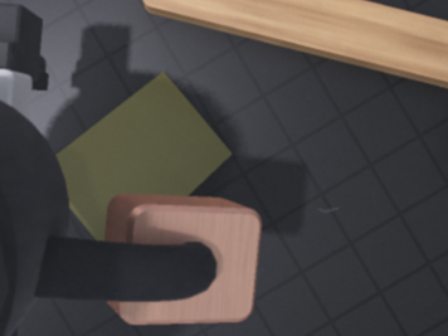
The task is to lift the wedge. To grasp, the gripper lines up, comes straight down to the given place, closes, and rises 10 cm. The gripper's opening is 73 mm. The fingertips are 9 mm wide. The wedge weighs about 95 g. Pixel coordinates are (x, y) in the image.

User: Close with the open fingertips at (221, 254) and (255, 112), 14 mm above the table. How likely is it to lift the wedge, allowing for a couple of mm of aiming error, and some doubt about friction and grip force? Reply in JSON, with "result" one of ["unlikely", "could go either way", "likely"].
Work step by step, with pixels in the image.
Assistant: Way in: clear.
Between the pads: nothing. They close 12 mm to the side of it.
Answer: {"result": "unlikely"}
